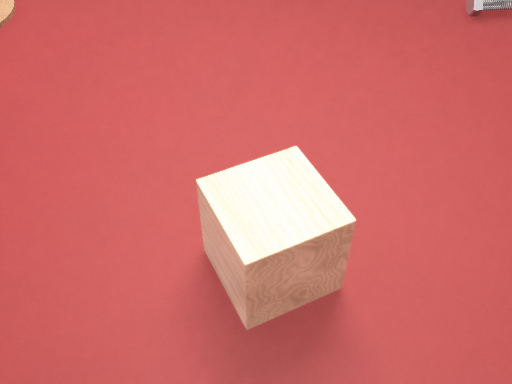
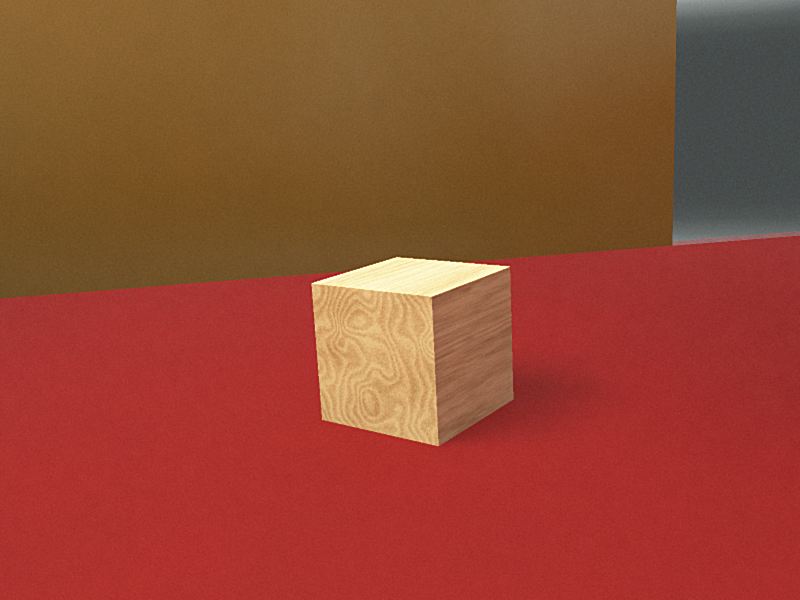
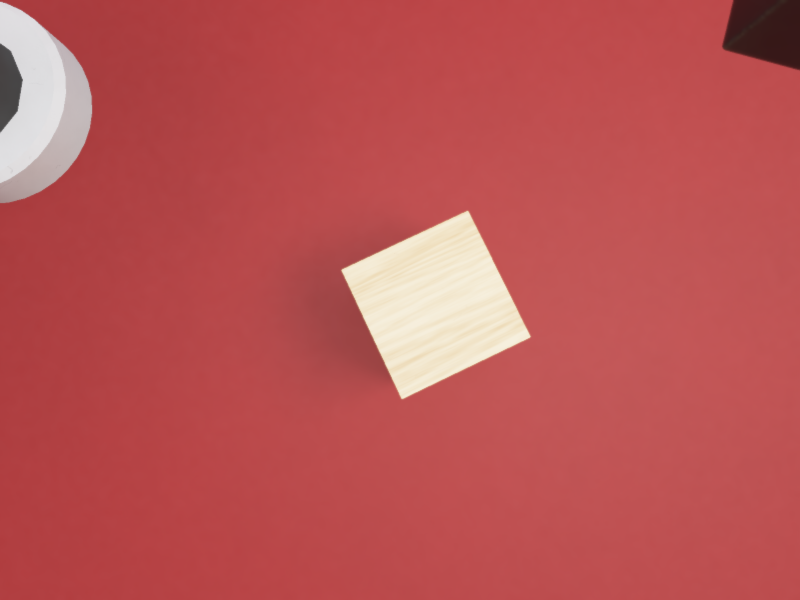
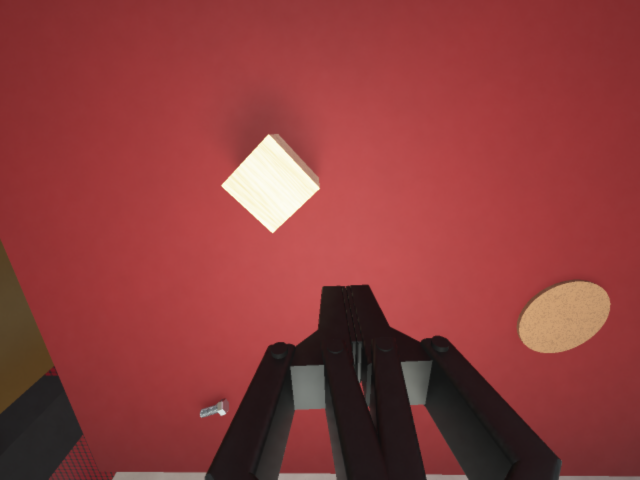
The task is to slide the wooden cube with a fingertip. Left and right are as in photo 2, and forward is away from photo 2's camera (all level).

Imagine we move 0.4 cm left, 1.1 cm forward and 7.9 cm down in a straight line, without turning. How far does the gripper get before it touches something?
All the way
